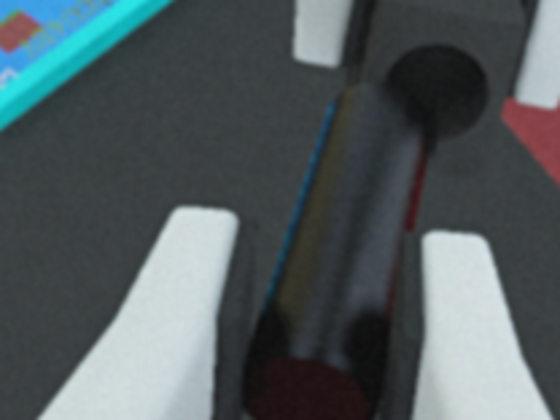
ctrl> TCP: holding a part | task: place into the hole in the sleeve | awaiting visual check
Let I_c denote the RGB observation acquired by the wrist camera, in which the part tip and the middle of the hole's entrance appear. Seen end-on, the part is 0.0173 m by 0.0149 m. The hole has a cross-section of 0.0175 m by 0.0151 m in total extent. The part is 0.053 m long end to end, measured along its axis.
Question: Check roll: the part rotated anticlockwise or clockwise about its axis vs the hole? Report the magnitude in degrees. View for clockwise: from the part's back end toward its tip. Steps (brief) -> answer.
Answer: Across its tip, its midline runs from (334, 114) to (425, 136)
Matched to the hole, that would run from (334, 113) to (425, 136)
So it's rolled about 1° anticlockwise
Answer: anticlockwise, 1°
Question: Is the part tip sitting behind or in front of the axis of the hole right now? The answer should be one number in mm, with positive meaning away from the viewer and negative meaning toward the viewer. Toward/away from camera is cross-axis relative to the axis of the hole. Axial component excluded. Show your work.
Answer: Tip at (380, 125), hole at (435, 93)
Gap along the axis ≈ 5.5 mm
Pushed straight in, it lands at (380, 108)
Its miss has a component of 14.1 px away from the viewer
Scale that way ≈ 6.43 px/mm
Offset = 14.1 / 6.43 = 2.2 mm
Answer: 2.2
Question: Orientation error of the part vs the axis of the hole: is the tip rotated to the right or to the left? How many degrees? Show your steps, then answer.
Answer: Tip at (380, 125)
50 mm back along its center line: (310, 383)
If it were straight, that would be at (373, 338)
The difference has a component of 64.7 px to the left
At about 9.7 px/mm, that's 64.7 / 9.7 = 6.7 mm
Its back end leans asin(6.7 / 50) = 8° that way, so its tip points to the right
Answer: right, 8°
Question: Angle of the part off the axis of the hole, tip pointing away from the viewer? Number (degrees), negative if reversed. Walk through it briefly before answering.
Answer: Tip at (380, 125)
50 mm back along its center line: (310, 383)
If it were straight, that would be at (373, 338)
The difference has a component of 49.8 px away from the viewer
At about 7.93 px/mm, that's 49.8 / 7.93 = 6.3 mm
Its back end leans asin(6.3 / 50) = 7° that way, so its tip points toward the viewer
Answer: -7
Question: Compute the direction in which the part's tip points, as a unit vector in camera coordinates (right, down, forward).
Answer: [0.15, -0.55, 0.82]
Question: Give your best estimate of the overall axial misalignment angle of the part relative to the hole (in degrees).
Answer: 11°
